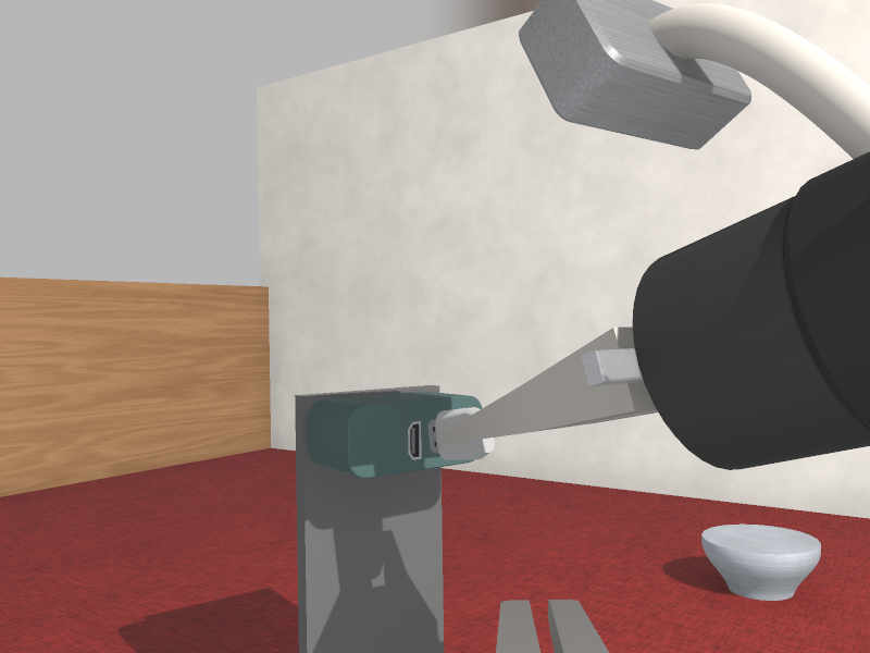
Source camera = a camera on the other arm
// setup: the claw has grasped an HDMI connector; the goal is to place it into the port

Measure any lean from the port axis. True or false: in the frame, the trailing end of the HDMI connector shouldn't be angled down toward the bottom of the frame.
False

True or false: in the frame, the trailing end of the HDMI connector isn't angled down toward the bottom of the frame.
True

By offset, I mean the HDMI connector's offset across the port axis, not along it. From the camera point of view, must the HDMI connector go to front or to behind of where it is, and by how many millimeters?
To behind, 1 mm

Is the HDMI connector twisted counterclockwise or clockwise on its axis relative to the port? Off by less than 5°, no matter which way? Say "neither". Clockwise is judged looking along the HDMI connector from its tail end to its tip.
neither
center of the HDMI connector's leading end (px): (432, 436)
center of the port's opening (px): (414, 440)
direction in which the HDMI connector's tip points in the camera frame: [-0.60, 0.16, 0.78]
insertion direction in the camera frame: [-0.61, 0.01, 0.80]
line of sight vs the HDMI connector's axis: 37°
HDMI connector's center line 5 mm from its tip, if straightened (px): (440, 437)
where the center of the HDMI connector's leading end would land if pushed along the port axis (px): (414, 433)
